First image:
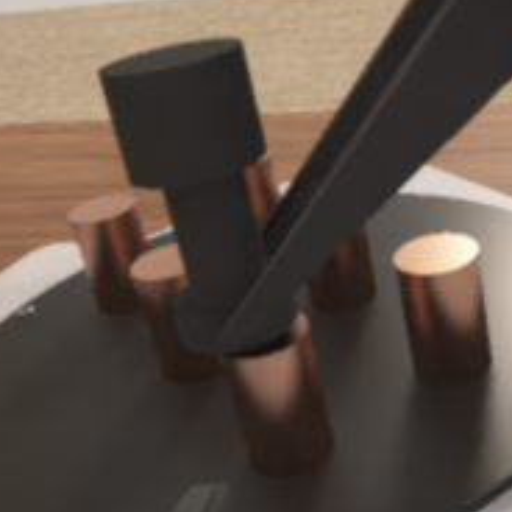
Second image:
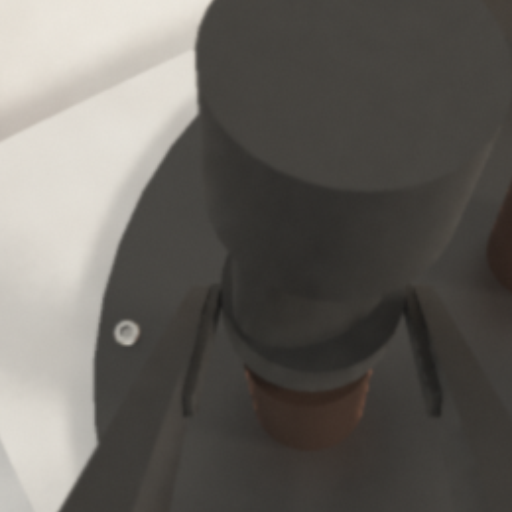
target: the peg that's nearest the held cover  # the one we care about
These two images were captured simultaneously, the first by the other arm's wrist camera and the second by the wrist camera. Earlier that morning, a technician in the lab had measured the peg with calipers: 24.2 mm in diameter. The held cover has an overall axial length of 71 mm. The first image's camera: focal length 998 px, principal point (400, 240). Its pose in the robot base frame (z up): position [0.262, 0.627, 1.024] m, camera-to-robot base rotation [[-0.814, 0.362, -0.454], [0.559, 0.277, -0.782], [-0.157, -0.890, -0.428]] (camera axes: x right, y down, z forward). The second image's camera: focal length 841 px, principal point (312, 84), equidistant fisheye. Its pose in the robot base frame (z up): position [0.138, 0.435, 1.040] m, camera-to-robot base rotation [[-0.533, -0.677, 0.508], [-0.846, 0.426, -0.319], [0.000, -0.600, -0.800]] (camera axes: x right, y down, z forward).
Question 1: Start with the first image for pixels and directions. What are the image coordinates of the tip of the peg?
(262, 333)
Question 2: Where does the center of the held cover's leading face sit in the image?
(240, 325)
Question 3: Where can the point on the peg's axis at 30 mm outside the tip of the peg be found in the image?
(236, 230)
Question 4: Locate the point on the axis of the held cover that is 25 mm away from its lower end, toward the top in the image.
(217, 236)
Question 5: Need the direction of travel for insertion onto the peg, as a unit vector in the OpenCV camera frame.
[0.16, 0.89, 0.43]
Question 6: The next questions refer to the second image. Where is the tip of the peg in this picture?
(308, 342)
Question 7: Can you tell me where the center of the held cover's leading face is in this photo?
(309, 309)
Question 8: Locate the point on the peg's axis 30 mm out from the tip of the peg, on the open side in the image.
(307, 274)
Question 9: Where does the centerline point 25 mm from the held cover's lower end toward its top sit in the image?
(321, 247)
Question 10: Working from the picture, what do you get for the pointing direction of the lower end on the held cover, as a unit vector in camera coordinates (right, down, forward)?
[-0.07, 0.61, 0.79]
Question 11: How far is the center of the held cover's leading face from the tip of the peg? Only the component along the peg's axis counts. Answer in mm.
3.2 mm
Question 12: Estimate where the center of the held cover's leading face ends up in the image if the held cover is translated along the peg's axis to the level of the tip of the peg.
(309, 315)
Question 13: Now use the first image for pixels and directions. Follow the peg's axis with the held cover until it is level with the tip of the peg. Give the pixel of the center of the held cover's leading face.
(243, 335)
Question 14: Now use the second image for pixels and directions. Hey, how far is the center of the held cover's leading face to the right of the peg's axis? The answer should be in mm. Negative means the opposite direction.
+0.3
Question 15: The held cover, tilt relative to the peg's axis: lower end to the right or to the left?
left
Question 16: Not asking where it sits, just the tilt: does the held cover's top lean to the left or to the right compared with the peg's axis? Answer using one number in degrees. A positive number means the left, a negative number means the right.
-4.2
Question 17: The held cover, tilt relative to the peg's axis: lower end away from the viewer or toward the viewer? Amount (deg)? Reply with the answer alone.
toward, 0.8°
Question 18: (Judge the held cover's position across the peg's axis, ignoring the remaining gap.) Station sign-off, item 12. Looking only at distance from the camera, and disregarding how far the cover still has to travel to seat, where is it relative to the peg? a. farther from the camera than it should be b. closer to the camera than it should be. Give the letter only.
a
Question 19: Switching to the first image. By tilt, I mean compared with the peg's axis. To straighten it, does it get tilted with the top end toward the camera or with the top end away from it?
Top toward
